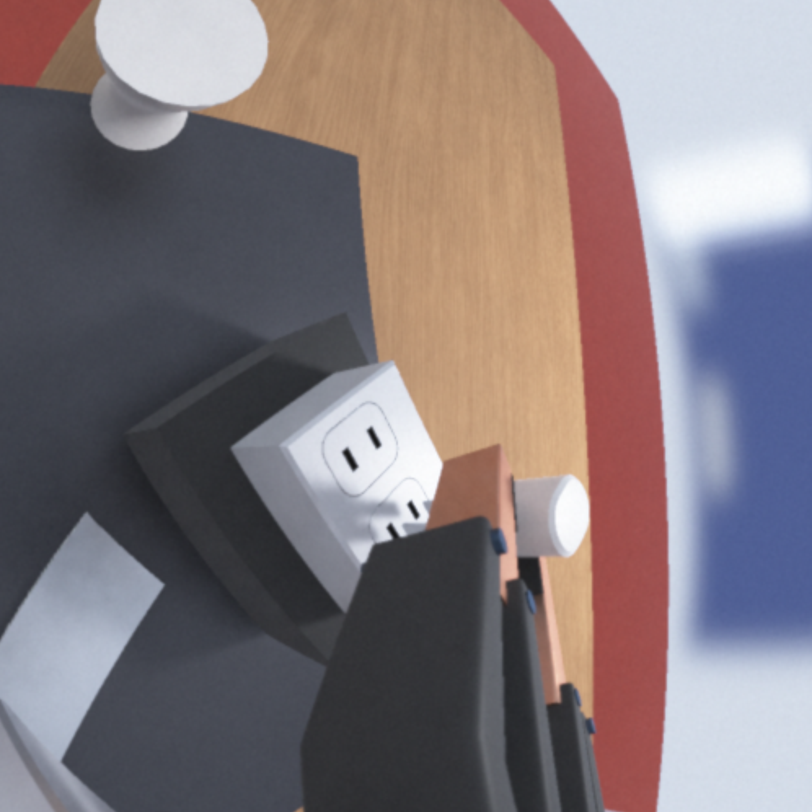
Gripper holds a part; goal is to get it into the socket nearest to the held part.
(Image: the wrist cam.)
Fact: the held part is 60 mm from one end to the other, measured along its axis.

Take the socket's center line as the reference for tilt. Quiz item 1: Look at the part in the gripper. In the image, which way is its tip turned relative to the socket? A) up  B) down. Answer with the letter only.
B

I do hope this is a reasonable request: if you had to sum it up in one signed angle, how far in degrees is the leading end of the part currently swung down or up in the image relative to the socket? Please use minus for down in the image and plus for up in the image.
-3.5°

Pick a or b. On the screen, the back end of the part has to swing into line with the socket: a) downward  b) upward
a

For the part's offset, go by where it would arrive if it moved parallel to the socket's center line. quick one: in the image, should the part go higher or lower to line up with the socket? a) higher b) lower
b

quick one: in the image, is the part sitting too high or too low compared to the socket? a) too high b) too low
a
